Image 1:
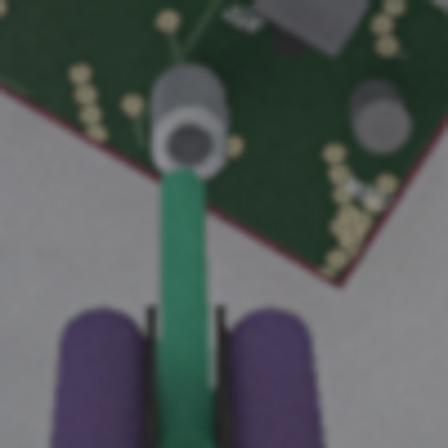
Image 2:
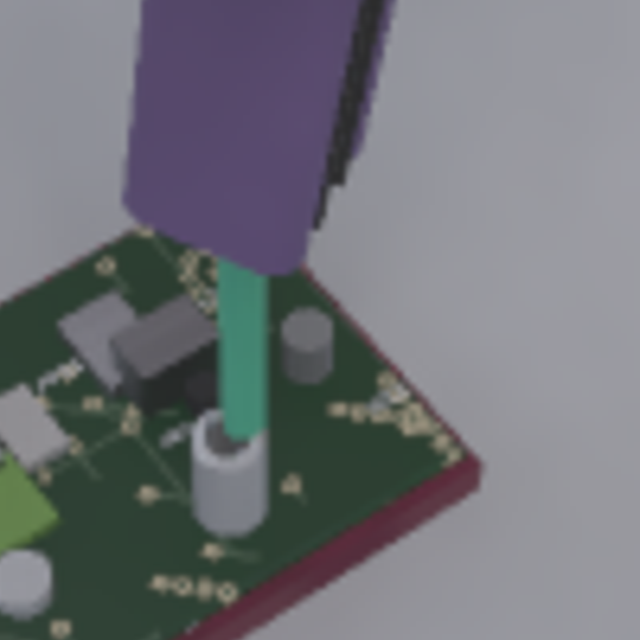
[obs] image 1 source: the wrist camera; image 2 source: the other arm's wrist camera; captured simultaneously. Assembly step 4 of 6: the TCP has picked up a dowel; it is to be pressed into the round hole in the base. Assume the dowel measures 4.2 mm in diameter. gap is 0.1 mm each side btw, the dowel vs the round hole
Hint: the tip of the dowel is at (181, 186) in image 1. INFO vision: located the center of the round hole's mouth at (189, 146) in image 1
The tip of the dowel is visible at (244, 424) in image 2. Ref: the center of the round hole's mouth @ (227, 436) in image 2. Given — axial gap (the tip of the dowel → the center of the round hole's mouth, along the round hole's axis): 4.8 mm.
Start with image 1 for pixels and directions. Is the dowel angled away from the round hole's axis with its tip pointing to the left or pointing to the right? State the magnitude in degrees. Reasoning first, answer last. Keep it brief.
Tip at (181, 186)
30 mm back along its center line: (184, 333)
If it were straight, that would be at (184, 333)
The difference has a component of 0.0 px to the right
At about 12.52 px/mm, that's 0.0 / 12.52 = 0.0 mm
Its rear end leans asin(0.0 / 30) = 0° that way
Answer: 0 degrees

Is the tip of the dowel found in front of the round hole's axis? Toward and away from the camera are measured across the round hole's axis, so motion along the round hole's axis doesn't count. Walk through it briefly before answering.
Image 1: tip at (181, 186), round hole at (189, 146)
Image 2: tip at (244, 424), round hole at (227, 436)
Let g be the gap along the axis, d the offset away from image 1's camera, and s the offset to the right in image 1
s ≈ -0.9 mm
In image 1 it looks 3.7 mm out along the axis: 0.36 g + 0.93 d + 0.01 s = 3.7
In image 2 it looks 1.2 mm out along the axis: 0.54 g - 0.34 d + 0.77 s = 1.2
Solving: g = 4.8 mm, d = 2.1 mm
Answer: no

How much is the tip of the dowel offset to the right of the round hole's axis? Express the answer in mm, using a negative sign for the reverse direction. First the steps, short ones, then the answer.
Tip at (181, 186), round hole at (189, 146)
Gap along the axis ≈ 4.8 mm
Pushed straight in, it lands at (181, 167)
Its miss has a component of 9.1 px to the left
Scale that way ≈ 10.23 px/mm
Offset = 9.1 / 10.23 = 0.9 mm
Answer: -0.9
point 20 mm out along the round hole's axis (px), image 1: (192, 230)
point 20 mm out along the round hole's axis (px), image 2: (224, 320)
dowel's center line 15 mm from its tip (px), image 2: (242, 336)
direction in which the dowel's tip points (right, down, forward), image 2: [0.01, 0.58, 0.82]
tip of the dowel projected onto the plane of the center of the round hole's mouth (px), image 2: (244, 450)
